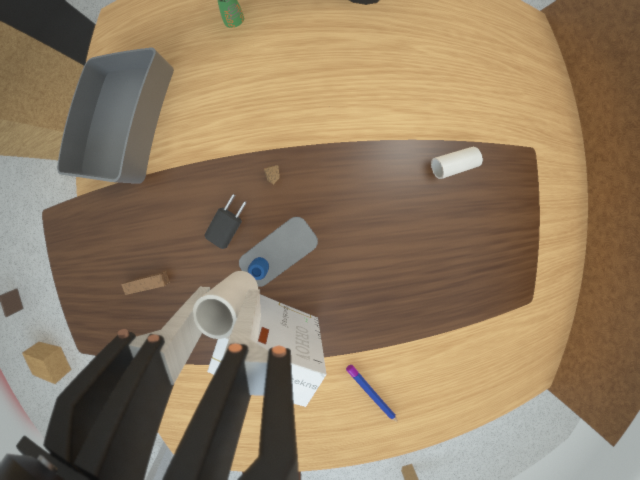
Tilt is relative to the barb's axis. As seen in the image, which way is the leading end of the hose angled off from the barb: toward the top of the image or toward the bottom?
bottom
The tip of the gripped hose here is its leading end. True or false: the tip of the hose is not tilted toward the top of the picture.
True
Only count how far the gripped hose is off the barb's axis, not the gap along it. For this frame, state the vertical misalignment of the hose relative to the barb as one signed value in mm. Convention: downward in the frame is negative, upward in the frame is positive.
+6.7 mm
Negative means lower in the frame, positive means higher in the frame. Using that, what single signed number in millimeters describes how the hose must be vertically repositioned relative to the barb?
-6.7 mm
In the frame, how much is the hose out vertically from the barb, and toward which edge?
6.7 mm, toward the top edge
